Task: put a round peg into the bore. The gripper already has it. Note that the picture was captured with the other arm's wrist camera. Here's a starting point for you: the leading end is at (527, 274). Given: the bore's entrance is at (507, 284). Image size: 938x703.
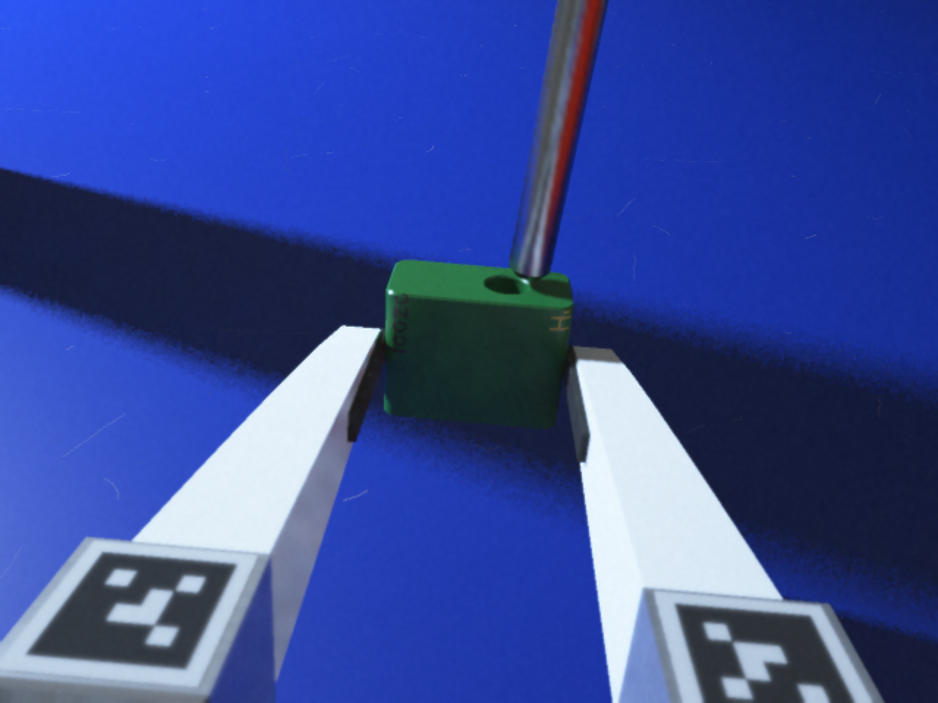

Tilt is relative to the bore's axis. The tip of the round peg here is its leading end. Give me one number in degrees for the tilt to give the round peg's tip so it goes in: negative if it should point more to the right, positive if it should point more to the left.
-4°

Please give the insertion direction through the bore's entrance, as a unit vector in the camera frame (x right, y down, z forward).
[-0.07, 0.87, 0.48]

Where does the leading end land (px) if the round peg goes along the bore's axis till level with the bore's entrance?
(526, 282)

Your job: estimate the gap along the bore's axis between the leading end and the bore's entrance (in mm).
1.6 mm

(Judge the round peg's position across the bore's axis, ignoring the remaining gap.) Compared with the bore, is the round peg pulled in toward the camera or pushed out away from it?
Pushed out

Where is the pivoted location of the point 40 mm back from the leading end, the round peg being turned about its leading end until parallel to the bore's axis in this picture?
(555, 38)

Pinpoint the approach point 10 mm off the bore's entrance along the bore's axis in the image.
(512, 232)

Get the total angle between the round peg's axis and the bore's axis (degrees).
4°

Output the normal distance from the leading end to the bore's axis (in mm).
3.9 mm
